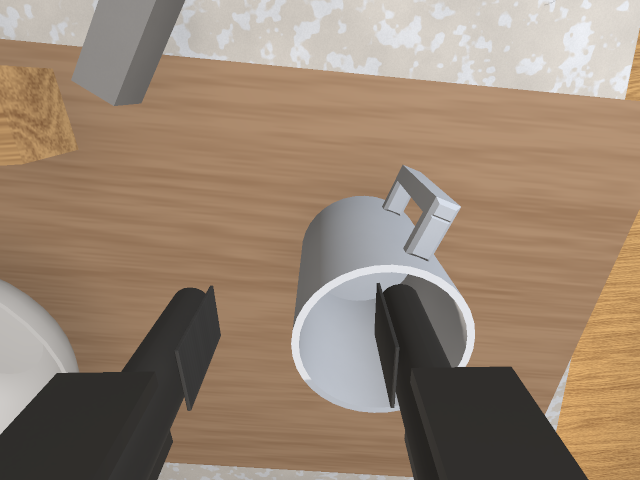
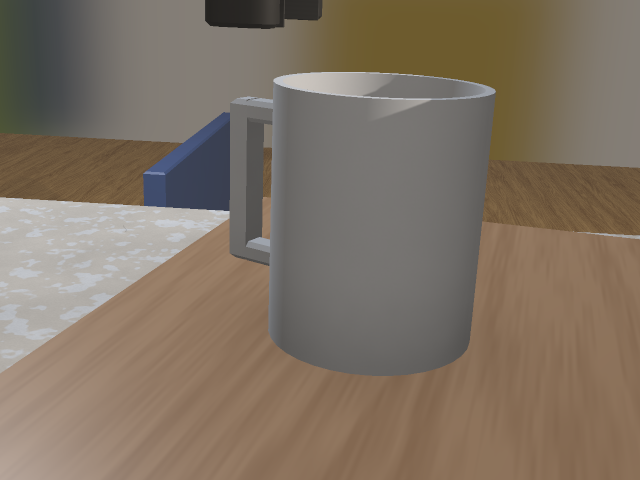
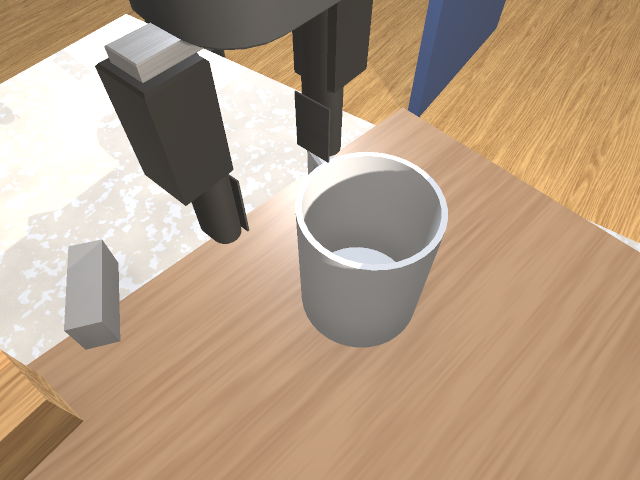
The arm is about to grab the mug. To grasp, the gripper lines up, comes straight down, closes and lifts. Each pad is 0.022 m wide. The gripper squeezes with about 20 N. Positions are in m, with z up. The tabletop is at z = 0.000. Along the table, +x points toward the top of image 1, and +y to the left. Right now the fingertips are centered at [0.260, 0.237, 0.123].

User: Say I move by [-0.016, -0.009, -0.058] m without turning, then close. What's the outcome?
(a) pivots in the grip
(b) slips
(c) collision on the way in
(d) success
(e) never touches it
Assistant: d

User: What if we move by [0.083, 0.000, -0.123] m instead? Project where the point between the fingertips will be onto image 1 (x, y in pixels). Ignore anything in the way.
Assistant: [305, 70]

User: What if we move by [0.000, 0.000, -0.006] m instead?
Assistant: [297, 301]

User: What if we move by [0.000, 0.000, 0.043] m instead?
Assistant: [285, 406]

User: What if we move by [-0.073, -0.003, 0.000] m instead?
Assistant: [307, 449]

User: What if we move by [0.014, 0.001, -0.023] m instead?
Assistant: [295, 248]

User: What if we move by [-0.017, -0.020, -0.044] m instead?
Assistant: [343, 287]

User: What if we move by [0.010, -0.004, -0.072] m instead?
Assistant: [311, 217]

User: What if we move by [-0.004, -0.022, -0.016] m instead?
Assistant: [354, 295]
